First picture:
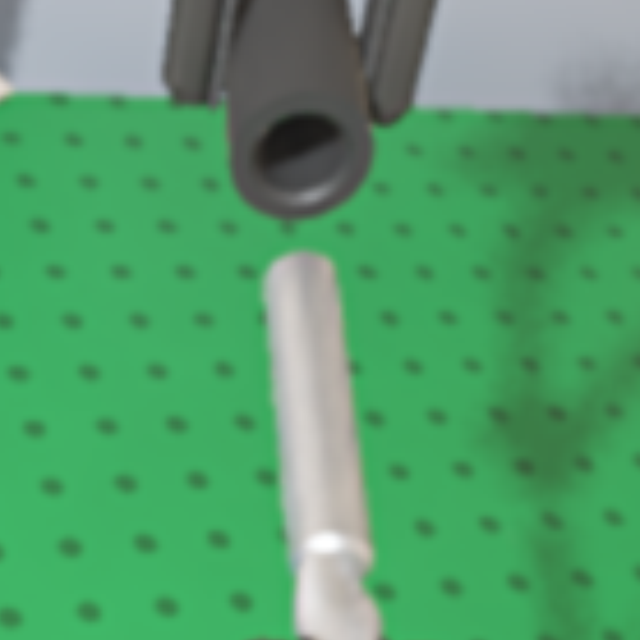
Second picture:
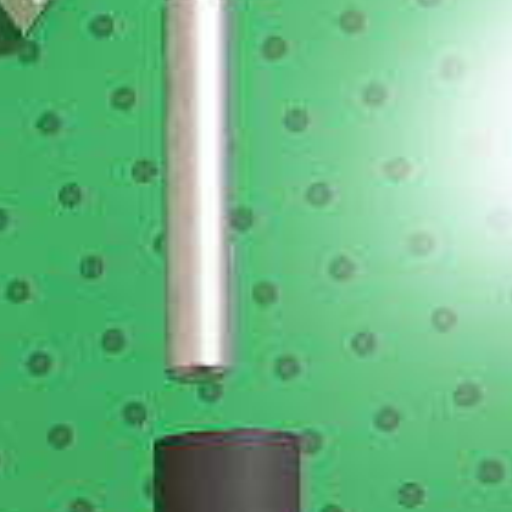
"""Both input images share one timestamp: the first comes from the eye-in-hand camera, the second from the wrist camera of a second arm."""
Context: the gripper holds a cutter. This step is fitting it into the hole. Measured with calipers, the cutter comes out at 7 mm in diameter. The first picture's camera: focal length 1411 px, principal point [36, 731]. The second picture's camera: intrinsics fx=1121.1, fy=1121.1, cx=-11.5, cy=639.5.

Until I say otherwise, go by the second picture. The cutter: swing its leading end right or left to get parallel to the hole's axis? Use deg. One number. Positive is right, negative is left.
0
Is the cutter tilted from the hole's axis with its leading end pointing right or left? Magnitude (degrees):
0 deg
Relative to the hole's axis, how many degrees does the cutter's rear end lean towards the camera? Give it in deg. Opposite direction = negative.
0
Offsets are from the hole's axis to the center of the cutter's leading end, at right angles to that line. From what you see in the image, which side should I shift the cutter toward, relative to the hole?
The right
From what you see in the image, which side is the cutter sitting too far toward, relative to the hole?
The left
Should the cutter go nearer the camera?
Yes
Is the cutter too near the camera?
No
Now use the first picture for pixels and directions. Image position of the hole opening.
[301, 159]
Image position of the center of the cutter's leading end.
[299, 277]
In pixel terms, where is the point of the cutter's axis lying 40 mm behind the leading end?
[332, 577]
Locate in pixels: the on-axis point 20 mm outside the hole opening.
[316, 287]
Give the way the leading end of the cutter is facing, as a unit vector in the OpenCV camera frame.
[0.04, -0.82, 0.57]
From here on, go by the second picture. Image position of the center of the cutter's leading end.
[198, 378]
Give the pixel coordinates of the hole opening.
[225, 440]
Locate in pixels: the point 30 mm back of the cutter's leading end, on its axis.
[196, 90]
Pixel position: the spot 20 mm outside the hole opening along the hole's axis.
[224, 236]
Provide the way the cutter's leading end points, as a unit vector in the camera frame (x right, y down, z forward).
[0.01, 1.00, 0.02]
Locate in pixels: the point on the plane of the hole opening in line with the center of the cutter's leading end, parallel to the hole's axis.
[198, 453]
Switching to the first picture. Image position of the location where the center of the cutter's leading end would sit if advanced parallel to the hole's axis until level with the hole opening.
[294, 229]
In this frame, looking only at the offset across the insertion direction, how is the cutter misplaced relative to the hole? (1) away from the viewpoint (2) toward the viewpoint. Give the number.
1
